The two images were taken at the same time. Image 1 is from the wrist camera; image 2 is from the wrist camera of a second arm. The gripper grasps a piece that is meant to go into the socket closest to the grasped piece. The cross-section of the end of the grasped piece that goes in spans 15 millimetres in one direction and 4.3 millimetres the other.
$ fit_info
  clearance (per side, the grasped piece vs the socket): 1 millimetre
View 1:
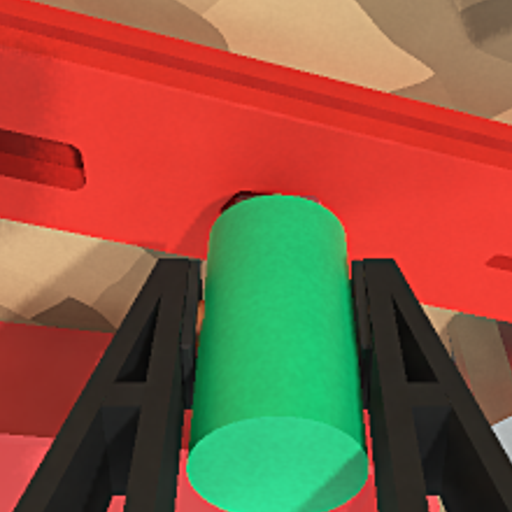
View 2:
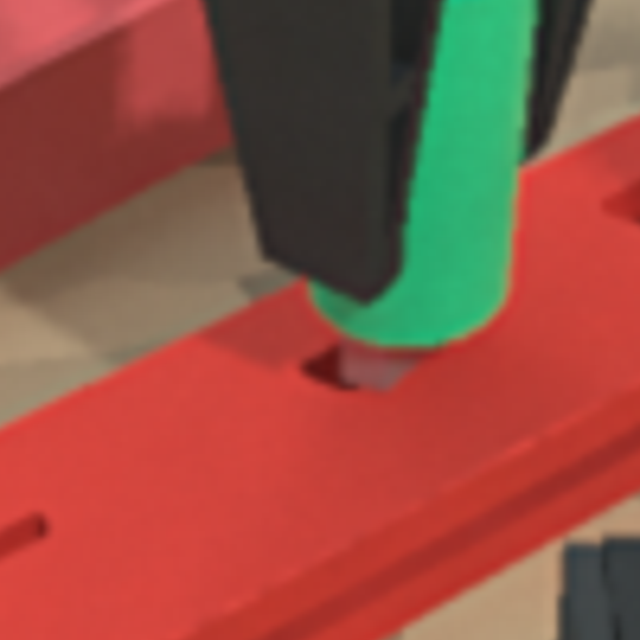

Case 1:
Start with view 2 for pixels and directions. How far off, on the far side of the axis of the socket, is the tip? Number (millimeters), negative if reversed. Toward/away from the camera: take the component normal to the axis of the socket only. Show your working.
View 2: tip at (403, 349), socket at (386, 346)
View 1: tip at (277, 206), socket at (275, 212)
Let g be the gap along the axis, d the offset away from view 2's camera, and s the offset to the right in view 2
s ≈ 1.5 mm
In view 2 it looks -0.3 mm out along the axis: 0.79 g + 0.61 d = -0.3
In view 1 it looks 0.3 mm across the axis (right is positive): -0.86 d - 0.5 s = 0.3
Solving: g = 0.6 mm, d = -1.2 mm
Final answer: -1.2
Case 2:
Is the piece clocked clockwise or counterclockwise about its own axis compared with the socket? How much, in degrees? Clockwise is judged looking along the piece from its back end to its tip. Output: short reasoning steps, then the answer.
Across its tip, its midline runs from (384, 341) to (422, 358)
Matched to the socket, that would run from (389, 337) to (417, 362)
So it's rolled about 19° counterclockwise
Final answer: counterclockwise, 19°
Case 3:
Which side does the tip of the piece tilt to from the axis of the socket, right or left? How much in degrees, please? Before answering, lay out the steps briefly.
Tip at (403, 349)
10 mm back along its center line: (410, 258)
If it were straight, that would be at (399, 258)
The difference has a component of 10.5 px right
At about 11.17 px/mm, that's 10.5 / 11.17 = 0.9 mm
Its back end leans asin(0.9 / 10) = 5° that way, so its tip points left
Final answer: left, 5°
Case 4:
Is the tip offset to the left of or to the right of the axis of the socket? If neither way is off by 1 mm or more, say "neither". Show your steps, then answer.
Tip at (403, 349), socket at (386, 346)
Gap along the axis ≈ 0.5 mm
Pushed straight in, it lands at (403, 354)
Its miss has a component of 16.8 px right
Scale that way ≈ 10.98 px/mm
Offset = 16.8 / 10.98 = 1.5 mm
Final answer: right
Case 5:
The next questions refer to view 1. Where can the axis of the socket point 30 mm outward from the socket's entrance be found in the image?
(288, 391)
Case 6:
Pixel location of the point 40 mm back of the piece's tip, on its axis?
(277, 449)
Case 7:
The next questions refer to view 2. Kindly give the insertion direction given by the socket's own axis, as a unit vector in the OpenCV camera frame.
[0.06, 0.92, 0.39]
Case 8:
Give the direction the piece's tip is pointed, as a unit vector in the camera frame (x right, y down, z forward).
[-0.04, 0.92, 0.40]
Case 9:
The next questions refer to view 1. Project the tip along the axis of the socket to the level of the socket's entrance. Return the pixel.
(277, 203)
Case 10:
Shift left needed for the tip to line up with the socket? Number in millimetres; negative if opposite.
+0.3
